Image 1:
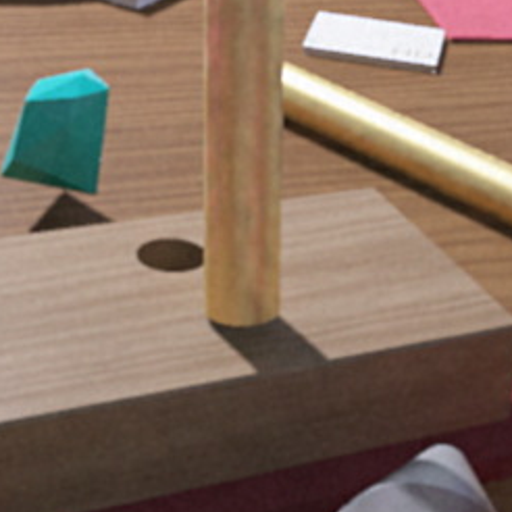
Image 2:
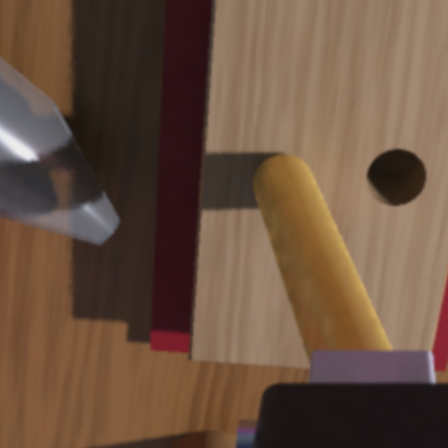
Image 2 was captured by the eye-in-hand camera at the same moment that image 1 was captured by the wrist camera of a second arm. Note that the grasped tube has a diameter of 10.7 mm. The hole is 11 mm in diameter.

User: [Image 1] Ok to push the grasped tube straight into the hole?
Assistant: Not yet. Swing the grasped tube's tail end 4° to the right and 5° nearer to the camera, pivoting on its tip. Move the grasped tube 11 mm to the left and 17 mm further from the camera. Then slide it straight in.
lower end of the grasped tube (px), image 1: [242, 309]
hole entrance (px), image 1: [172, 255]
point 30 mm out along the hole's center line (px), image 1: [183, 73]
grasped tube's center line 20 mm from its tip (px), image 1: [243, 178]
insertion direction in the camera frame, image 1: [-0.11, 0.90, 0.43]
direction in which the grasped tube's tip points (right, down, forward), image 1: [-0.04, 0.94, 0.35]
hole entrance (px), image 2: [396, 177]
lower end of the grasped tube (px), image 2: [283, 183]
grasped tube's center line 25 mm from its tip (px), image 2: [306, 242]
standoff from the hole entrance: 1 mm
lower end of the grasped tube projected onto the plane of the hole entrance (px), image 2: [282, 180]
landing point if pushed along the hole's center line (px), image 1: [241, 317]
